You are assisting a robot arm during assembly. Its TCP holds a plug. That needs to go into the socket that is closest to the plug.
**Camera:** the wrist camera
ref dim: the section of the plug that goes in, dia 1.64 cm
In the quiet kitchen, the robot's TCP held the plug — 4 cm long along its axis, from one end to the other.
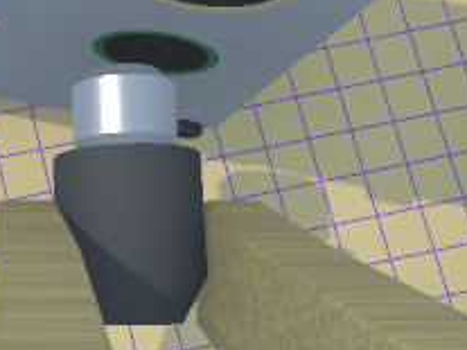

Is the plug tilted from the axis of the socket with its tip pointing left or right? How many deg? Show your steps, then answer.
Tip at [122, 73]
30 mm back along its center line: [130, 258]
If it were straight, that would be at [93, 254]
The difference has a component of 37.2 px right
At about 6.54 px/mm, that's 37.2 / 6.54 = 5.7 mm
Its tail end leans asin(5.7 / 30) = 11° that way, so its tip points left
=> Left, 11°

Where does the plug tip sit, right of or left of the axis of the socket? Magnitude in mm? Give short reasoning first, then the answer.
Tip at [122, 73], socket at [154, 53]
Gap along the axis ≈ 2.6 mm
Pushed straight in, it lands at [124, 58]
Its miss has a component of 29.3 px left
Scale that way ≈ 6.37 px/mm
Offset = 29.3 / 6.37 = 4.6 mm
=> Left, 4.6 mm

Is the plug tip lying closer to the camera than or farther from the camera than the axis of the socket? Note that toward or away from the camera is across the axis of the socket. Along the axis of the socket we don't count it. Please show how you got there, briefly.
Tip at [122, 73], socket at [154, 53]
Gap along the axis ≈ 2.6 mm
Pushed straight in, it lands at [124, 58]
Its miss has a component of 8.9 px farther from the camera
Scale that way ≈ 2.05 px/mm
Offset = 8.9 / 2.05 = 4.3 mm
=> Farther
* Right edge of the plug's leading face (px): [158, 71]
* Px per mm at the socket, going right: 6.5
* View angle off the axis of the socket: 71°
